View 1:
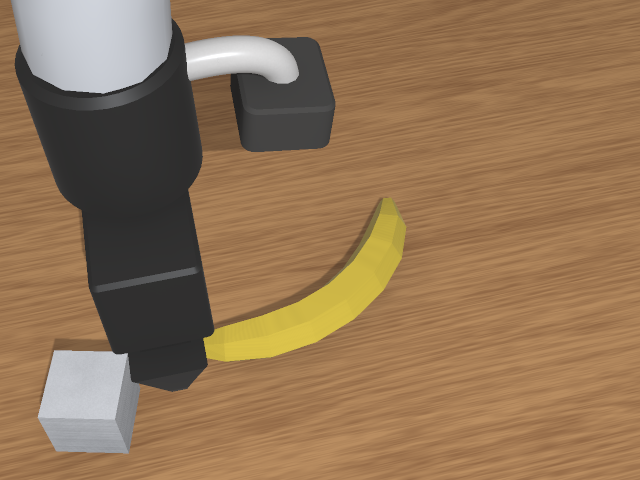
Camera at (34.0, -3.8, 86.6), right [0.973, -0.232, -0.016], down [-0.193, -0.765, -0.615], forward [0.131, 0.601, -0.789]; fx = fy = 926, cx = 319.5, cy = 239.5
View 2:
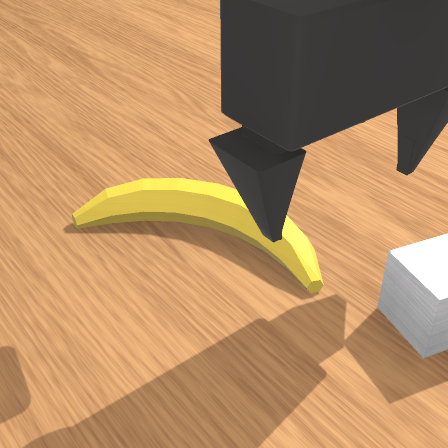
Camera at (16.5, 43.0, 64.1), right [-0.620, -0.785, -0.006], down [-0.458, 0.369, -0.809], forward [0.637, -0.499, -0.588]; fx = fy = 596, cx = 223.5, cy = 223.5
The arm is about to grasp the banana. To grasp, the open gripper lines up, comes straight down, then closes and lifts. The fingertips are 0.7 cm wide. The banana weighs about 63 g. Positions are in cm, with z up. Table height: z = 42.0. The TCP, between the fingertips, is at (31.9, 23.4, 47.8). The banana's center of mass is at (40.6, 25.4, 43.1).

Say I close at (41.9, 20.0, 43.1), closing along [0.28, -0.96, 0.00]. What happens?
A finger hits the banana on the way in.
